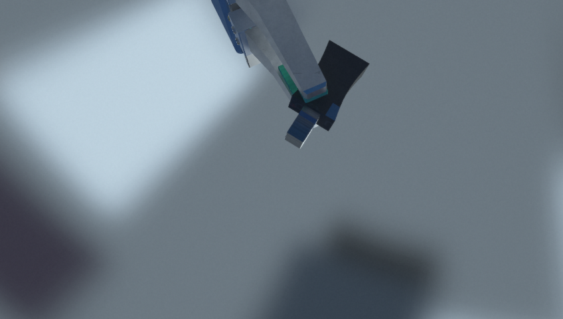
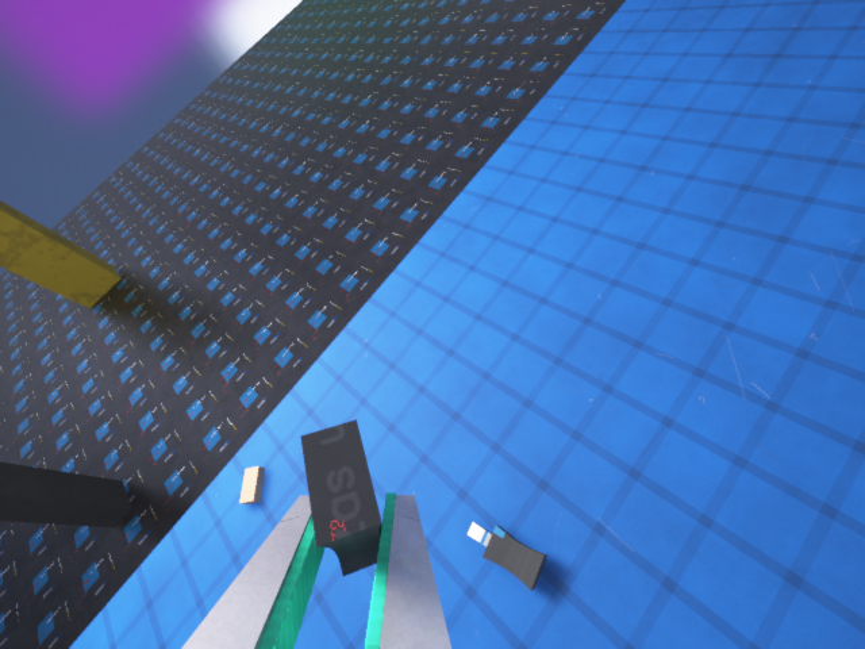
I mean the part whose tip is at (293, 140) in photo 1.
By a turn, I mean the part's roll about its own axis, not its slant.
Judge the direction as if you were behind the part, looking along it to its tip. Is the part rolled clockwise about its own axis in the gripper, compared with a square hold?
no
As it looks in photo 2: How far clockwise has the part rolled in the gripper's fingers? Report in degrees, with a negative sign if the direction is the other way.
-19
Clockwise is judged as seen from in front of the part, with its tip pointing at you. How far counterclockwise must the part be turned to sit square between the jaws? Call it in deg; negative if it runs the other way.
+19
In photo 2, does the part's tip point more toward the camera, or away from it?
away
